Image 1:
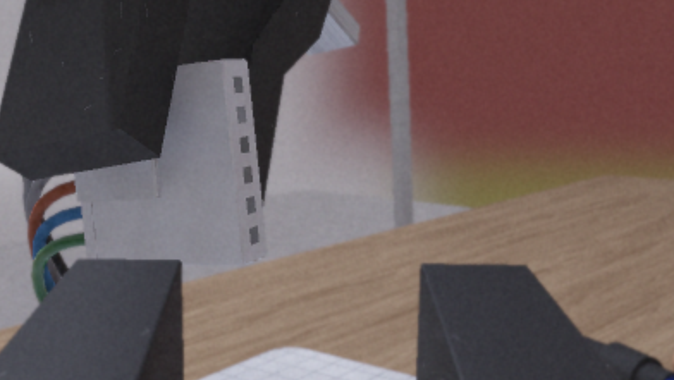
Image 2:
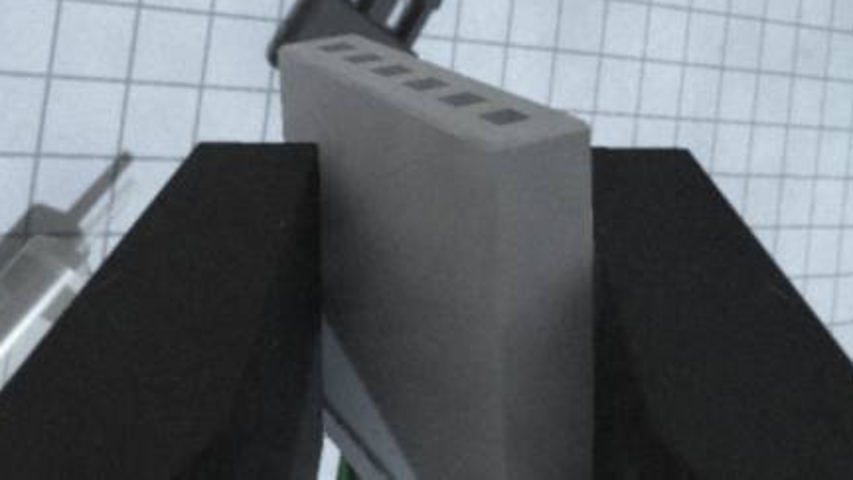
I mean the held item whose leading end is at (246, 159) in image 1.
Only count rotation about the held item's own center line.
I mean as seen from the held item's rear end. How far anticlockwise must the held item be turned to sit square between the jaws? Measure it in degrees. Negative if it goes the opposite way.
32

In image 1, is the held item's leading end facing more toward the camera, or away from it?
toward

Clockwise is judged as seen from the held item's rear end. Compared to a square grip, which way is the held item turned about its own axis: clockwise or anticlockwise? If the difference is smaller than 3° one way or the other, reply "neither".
clockwise

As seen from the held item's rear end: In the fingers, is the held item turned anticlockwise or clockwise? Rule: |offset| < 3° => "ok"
clockwise
